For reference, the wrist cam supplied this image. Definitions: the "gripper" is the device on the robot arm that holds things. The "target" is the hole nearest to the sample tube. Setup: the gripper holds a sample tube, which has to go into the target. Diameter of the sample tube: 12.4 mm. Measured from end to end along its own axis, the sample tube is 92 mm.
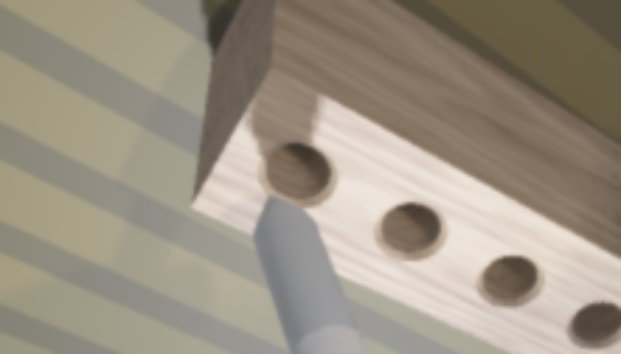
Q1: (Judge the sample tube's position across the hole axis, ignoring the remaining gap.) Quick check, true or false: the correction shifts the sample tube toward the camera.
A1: True

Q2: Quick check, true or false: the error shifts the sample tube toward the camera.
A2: False

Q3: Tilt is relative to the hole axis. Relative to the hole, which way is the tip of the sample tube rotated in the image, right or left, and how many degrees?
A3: Left, 13.2 degrees

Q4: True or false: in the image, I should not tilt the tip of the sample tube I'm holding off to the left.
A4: True

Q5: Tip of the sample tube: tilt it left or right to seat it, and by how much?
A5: Right by 13.2°

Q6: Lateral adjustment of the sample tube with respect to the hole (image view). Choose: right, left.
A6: Right

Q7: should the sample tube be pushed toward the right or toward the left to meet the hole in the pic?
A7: toward the right

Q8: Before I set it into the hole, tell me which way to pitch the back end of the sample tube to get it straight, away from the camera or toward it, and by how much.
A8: Away from the camera by 3.1°
